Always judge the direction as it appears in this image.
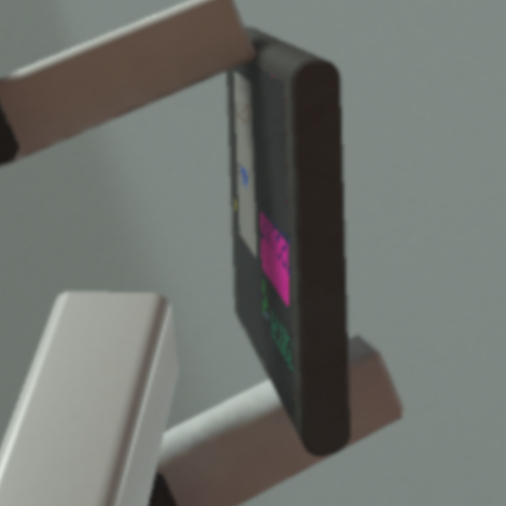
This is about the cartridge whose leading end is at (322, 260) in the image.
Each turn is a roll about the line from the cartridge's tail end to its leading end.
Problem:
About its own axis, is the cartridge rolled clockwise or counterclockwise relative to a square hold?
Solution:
clockwise
